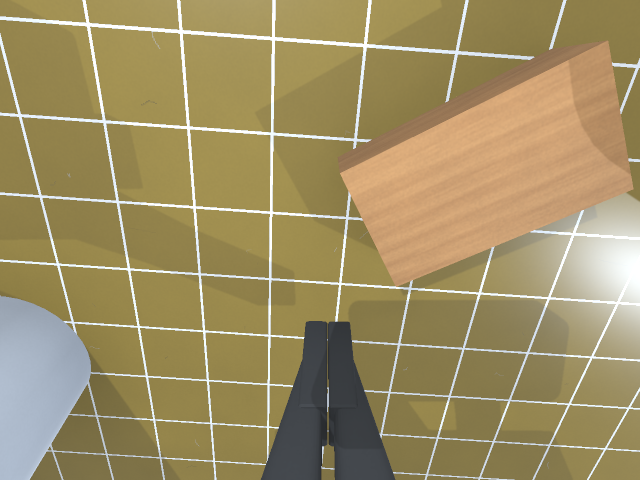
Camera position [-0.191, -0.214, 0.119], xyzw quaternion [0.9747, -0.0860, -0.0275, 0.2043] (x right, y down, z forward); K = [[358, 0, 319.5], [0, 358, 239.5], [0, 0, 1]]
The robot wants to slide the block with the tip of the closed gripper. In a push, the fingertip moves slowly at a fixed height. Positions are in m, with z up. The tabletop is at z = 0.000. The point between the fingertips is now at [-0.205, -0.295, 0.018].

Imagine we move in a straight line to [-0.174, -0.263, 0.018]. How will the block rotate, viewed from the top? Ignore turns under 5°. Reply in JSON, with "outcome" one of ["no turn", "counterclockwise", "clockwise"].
{"outcome": "no turn"}

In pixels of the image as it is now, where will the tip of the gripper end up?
[409, 242]
